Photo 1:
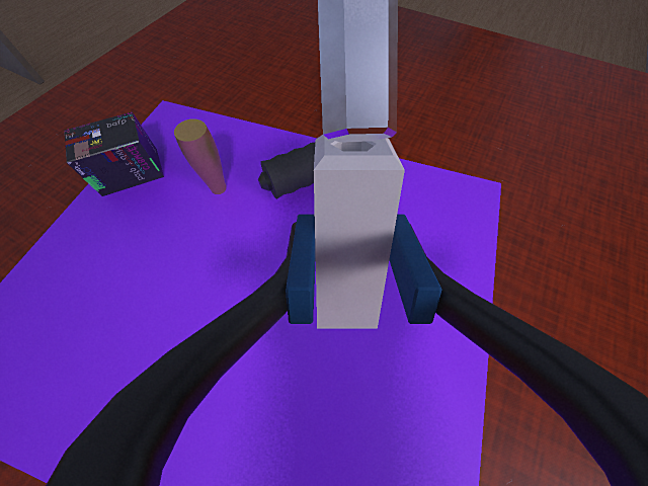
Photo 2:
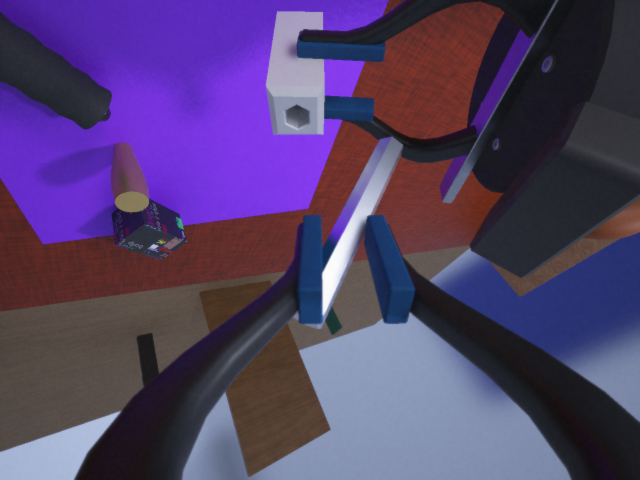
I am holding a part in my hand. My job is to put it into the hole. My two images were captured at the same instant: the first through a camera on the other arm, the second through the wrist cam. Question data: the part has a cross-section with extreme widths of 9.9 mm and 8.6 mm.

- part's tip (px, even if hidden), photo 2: [391, 146]
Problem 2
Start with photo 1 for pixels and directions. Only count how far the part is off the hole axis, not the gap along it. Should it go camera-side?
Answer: No.
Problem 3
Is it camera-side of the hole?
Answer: Yes.
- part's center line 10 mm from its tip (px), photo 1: [359, 54]
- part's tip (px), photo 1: [360, 138]
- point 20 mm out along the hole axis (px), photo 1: [359, 48]
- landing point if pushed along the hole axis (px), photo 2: [386, 123]
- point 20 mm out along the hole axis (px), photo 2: [295, 154]
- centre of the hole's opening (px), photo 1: [353, 143]
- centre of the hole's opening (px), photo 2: [297, 117]
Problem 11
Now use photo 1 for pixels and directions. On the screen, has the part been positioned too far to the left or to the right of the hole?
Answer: It has been positioned too far to the right.
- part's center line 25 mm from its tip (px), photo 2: [366, 196]
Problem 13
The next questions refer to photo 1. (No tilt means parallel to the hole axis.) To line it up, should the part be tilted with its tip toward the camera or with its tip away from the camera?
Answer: Tilt it 25° with its tip away from the camera.
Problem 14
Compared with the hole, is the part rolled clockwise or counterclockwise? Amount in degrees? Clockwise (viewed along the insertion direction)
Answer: counterclockwise, 5°
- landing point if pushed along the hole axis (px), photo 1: [354, 219]
